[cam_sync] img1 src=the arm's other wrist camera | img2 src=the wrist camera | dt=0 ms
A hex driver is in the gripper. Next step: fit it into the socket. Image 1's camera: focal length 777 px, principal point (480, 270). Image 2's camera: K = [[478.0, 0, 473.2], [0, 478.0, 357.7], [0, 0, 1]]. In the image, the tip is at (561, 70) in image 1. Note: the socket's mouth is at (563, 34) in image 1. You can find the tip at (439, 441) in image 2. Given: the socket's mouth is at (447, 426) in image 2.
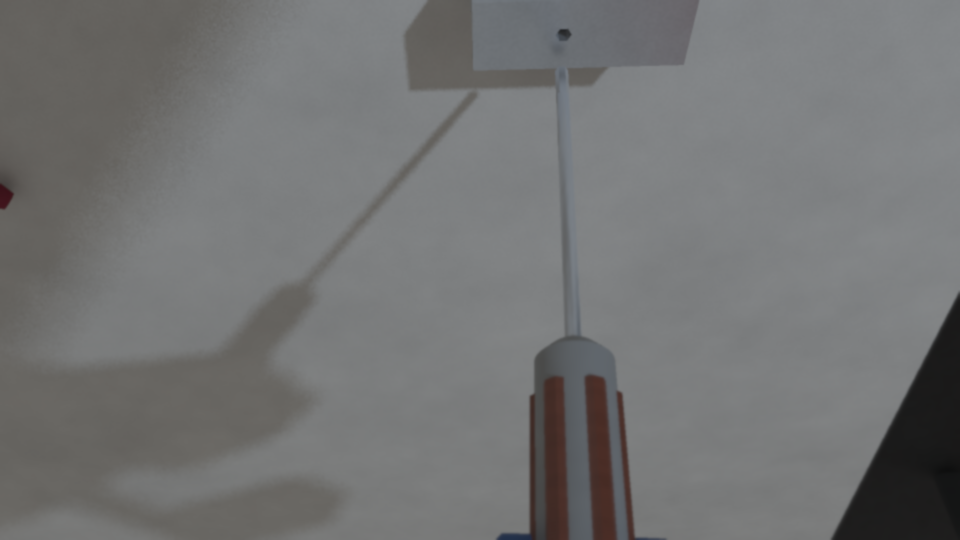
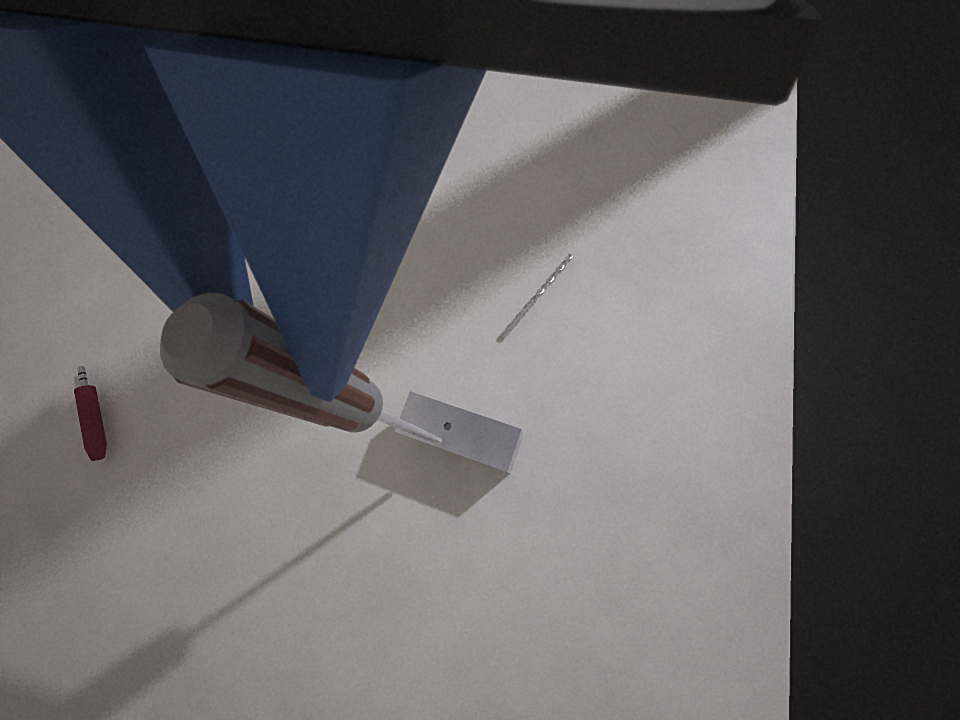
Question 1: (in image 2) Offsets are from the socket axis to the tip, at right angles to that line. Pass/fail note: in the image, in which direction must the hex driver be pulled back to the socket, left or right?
Right
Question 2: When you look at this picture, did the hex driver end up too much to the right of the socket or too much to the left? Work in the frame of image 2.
left
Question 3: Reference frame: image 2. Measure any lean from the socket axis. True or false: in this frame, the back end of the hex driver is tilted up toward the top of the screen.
True
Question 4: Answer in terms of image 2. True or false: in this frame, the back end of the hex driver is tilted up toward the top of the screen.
True
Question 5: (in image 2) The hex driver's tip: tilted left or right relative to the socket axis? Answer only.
Right
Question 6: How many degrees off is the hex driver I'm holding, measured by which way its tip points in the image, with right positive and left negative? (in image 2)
4°
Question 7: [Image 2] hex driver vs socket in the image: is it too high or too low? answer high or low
low
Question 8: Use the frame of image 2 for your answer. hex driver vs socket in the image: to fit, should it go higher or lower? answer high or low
high
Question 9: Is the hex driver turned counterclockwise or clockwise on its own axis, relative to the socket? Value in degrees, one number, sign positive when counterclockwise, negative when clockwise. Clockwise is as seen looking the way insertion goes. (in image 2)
0
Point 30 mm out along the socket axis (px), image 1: (577, 117)
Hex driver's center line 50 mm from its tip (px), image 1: (568, 222)
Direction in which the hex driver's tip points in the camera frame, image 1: [0.04, -0.78, 0.62]
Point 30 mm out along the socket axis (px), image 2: (433, 417)
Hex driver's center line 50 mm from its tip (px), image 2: (399, 424)
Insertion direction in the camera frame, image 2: [0.13, 0.25, 0.96]
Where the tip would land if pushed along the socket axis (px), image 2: (440, 442)
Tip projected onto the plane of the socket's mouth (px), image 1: (559, 60)
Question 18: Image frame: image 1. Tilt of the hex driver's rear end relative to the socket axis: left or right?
Left
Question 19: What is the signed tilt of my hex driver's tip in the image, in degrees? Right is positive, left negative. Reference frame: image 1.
4°
